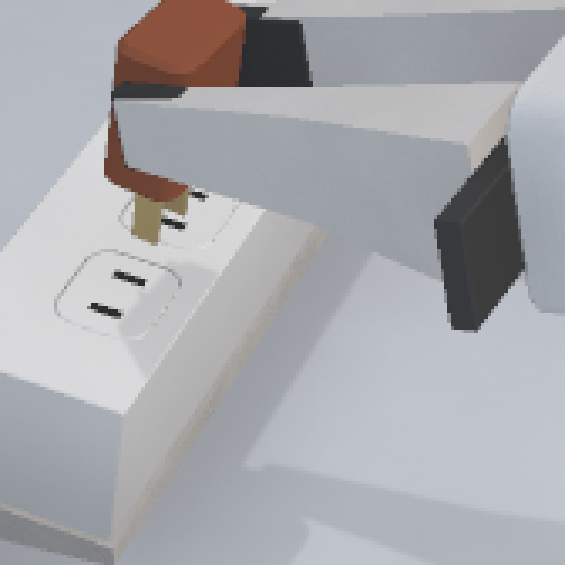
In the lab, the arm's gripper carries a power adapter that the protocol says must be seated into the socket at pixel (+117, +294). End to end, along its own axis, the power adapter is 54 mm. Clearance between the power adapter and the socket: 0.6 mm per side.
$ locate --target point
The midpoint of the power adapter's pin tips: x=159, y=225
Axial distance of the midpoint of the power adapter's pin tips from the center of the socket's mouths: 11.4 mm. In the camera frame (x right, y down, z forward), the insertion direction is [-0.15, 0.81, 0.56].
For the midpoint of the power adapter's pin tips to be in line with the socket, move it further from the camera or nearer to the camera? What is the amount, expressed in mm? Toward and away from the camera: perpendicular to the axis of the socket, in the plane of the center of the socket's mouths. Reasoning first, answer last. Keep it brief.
Tip at x=159, y=225, socket at x=117, y=294
Gap along the axis ≈ 11.4 mm
Pushed straight in, it lands at x=154, y=265
Its miss has a component of 33.1 px further from the camera
Scale that way ≈ 2.83 px/mm
Offset = 33.1 / 2.83 = 11.7 mm
Final answer: Nearer, 11.7 mm
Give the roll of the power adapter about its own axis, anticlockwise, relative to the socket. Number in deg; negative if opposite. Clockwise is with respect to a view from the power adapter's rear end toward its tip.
-6
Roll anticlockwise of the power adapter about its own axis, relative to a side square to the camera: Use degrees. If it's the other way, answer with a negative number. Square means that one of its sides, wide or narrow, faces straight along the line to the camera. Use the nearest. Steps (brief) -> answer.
Across its tip, its midline runs from x=146, y=220 to x=171, y=230
Square to the camera, that would run from x=145, y=223 to x=173, y=226
So it's rolled about 25° clockwise
Final answer: -25
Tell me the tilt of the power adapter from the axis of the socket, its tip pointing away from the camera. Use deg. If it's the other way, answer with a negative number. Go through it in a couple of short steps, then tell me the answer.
Tip at x=159, y=225
50 mm back along its center line: x=181, y=40
If it were straight, that would be at x=181, y=40
The difference has a component of 0.0 px further from the camera
At about 2.64 px/mm, that's 0.0 / 2.64 = 0.0 mm
Its rear end leans asin(0.0 / 50) = 0° that way
Final answer: 0
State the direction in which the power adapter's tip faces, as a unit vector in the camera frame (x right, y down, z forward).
[-0.15, 0.81, 0.56]
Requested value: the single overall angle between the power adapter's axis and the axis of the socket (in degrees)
0°
